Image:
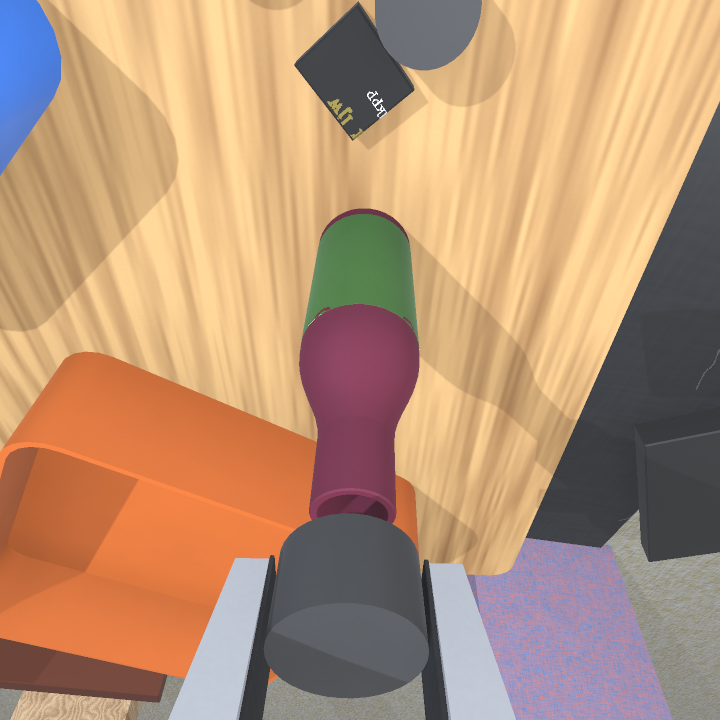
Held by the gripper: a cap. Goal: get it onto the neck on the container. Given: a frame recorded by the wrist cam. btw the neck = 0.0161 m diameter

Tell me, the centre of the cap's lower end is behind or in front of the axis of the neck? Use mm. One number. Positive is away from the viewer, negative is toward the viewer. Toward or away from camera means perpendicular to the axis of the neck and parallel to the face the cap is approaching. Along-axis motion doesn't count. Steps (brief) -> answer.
Leading end at (349,561), neck at (352,515)
Gap along the axis ≈ 10.7 mm
Pushed straight on, it lands at (351,505)
Its miss has a component of 10.3 px toward the viewer
Scale that way ≈ 3.09 px/mm
Offset = 10.3 / 3.09 = 3.3 mm
Answer: -3.3
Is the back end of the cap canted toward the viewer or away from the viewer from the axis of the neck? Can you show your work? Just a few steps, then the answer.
If it were straight, the cap would be seen about 62° from end-on
It's seen about 52° from end-on
Its back end leans 62 - 52 = 10° toward the viewer, so its leading end points away from the viewer
Answer: Toward
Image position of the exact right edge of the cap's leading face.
(418,564)
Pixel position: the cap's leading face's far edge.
(347,605)
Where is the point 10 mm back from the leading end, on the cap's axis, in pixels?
(347,618)
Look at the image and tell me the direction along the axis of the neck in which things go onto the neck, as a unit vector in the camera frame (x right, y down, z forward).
[0.03, -0.66, 0.75]
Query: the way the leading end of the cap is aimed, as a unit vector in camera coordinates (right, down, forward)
[0.01, -0.51, 0.86]
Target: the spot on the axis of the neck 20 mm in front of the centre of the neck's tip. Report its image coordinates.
(347,629)
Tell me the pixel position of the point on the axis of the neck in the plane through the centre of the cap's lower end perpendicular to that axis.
(349,571)
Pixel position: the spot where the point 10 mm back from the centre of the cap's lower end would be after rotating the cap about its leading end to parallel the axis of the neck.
(346,625)
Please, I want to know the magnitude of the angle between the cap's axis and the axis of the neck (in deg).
11
